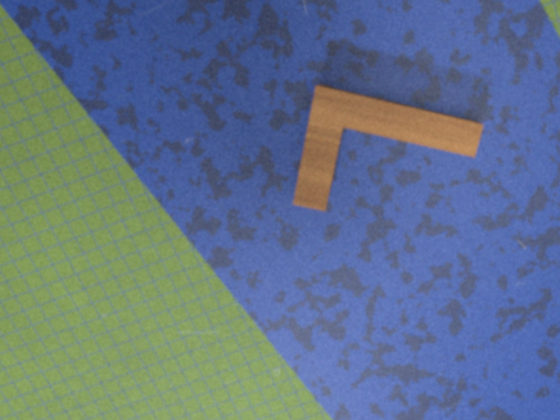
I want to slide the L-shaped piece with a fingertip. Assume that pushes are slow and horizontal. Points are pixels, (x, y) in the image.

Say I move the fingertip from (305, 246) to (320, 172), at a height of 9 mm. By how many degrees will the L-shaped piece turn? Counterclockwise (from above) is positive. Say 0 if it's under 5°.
-9
